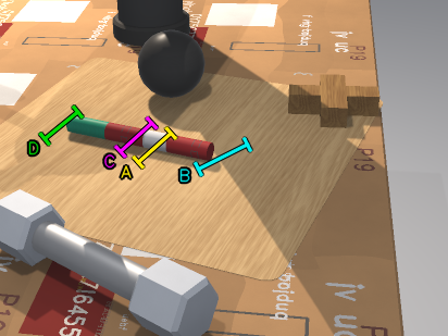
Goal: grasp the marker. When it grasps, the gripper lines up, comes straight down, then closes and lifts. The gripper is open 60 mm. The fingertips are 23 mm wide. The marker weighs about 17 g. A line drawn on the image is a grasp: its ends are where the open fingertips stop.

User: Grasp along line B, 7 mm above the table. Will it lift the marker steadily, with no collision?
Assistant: No
